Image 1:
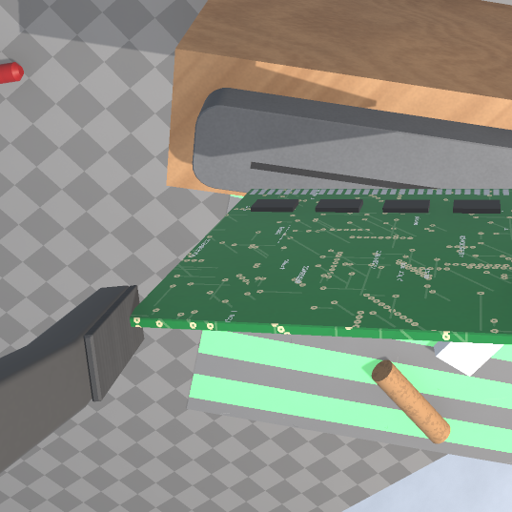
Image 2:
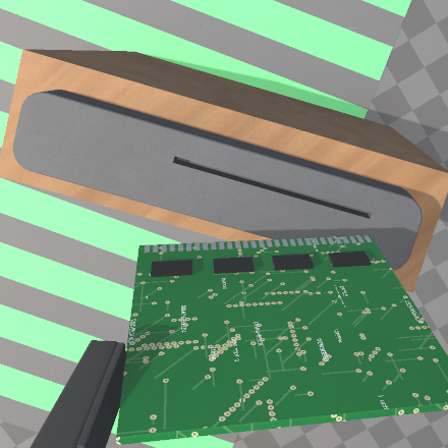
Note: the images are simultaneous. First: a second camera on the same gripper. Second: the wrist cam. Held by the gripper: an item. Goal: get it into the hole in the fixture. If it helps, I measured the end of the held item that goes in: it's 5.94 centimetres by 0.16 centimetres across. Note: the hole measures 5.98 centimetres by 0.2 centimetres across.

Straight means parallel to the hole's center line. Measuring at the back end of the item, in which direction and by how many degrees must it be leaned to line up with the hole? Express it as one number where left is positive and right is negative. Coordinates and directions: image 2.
+11°

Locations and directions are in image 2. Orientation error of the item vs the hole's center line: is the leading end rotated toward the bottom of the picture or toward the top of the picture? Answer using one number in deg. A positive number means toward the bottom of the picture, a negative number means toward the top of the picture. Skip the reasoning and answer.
-11

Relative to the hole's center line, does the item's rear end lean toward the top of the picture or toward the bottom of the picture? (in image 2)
Down

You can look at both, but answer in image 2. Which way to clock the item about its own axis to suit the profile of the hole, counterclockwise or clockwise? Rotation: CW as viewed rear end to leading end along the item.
Clockwise

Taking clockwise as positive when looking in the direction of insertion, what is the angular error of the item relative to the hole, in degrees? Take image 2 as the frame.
-14°

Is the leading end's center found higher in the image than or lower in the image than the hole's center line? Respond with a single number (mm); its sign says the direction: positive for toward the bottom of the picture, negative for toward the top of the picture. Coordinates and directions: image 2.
9.2

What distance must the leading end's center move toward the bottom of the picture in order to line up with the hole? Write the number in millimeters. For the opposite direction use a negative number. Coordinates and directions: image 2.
-9.2
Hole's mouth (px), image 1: (365, 181)
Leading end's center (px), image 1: (378, 192)
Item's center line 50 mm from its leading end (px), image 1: (332, 297)
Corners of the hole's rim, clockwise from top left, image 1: (253, 161), (475, 193), (473, 200), (252, 168)
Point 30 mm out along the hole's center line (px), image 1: (371, 245)
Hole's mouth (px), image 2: (273, 187)
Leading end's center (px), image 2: (259, 242)
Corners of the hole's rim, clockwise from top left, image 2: (176, 156), (370, 212), (368, 218), (174, 163)
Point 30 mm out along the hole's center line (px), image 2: (268, 215)
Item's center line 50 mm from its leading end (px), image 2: (295, 378)
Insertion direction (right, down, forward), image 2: [0.00, -0.17, 0.99]
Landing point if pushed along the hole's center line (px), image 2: (264, 218)
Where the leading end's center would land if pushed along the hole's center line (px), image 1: (372, 148)
